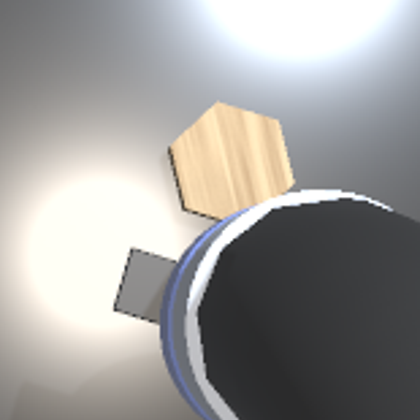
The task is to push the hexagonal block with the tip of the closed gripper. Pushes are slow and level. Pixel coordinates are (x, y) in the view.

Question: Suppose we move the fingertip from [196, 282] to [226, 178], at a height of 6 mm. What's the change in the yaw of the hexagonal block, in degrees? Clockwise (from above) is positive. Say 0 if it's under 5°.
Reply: 0
